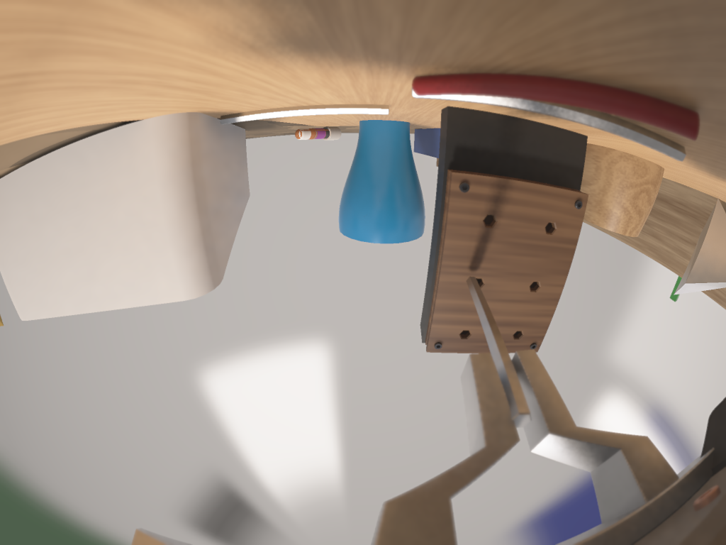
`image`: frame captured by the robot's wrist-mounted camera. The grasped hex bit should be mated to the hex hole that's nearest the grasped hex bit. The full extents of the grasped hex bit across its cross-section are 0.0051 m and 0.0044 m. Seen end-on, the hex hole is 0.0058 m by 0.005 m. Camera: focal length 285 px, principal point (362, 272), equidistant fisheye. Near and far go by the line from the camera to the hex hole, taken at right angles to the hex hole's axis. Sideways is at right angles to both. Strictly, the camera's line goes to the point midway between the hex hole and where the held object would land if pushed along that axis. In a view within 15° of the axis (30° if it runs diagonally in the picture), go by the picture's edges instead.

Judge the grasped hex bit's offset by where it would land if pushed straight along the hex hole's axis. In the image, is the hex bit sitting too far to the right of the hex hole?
No
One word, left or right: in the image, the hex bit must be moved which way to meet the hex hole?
right
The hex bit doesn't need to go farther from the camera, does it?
Yes, it does.
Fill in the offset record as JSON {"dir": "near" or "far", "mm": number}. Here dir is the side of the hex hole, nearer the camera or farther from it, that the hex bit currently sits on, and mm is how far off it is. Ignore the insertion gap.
{"dir": "near", "mm": 5.5}
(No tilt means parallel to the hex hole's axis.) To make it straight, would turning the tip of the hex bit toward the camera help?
Yes
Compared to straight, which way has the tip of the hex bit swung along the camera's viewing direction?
Away from the camera
